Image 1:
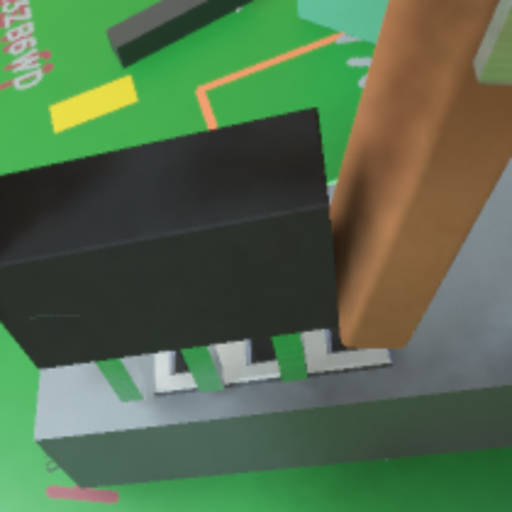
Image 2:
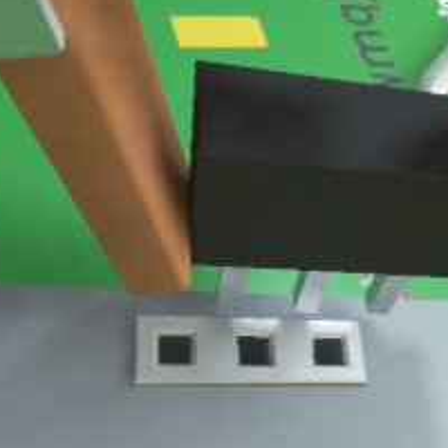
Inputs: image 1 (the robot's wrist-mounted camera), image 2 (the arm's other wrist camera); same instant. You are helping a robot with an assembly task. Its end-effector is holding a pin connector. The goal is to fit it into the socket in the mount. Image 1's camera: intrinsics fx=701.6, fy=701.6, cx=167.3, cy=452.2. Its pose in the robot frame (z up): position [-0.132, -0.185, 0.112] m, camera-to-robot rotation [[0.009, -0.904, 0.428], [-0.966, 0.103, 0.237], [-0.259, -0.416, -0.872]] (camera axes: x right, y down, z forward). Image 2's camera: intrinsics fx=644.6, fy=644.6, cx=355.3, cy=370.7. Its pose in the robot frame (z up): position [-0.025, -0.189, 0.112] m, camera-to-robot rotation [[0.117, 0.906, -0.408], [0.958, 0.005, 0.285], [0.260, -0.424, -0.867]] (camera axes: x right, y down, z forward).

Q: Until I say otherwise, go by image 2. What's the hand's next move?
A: Move the pin connector 5.2 mm left and 9.2 mm to the near side. Then push it straight in.
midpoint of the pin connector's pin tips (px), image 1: [211, 380]
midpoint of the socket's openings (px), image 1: [266, 344]
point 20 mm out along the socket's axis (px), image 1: [244, 257]
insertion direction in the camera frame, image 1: [0.26, 0.42, 0.87]
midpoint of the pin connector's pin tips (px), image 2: [304, 302]
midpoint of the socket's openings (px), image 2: [254, 348]
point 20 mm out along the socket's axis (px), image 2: [274, 277]
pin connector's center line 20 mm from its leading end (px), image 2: [333, 224]
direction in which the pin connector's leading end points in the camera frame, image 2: [-0.26, 0.42, 0.87]
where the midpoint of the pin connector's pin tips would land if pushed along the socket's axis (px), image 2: [301, 311]
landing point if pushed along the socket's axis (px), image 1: [215, 390]

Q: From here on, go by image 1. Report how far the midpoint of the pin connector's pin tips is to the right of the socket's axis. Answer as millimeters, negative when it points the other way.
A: -9.3

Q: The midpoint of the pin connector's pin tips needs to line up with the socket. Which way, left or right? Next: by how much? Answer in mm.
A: right, 9.3 mm
